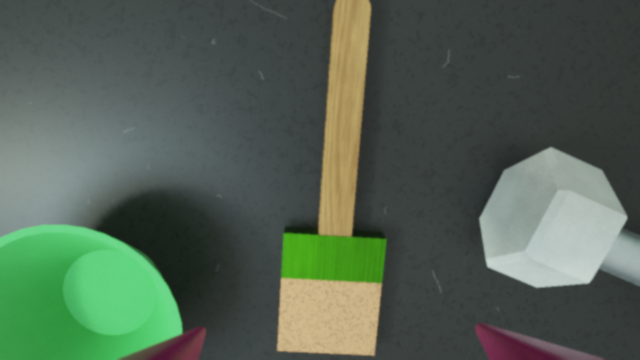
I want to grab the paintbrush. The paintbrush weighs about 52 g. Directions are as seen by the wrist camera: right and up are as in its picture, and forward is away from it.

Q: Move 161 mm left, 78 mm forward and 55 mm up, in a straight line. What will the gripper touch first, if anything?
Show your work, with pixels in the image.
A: Path of the gripper's tip: (341, 329) to (13, 165)
Height above the table: 111 mm to 20 mm
Nothing is in the way.
Answer: Nothing

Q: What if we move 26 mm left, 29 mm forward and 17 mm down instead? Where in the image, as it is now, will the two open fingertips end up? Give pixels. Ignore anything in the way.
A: (159, 350) and (383, 346)

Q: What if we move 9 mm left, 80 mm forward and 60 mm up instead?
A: (229, 156) and (400, 155)

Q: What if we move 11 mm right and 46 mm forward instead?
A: (258, 293) and (461, 291)

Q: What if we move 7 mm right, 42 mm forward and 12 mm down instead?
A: (248, 325) and (456, 322)
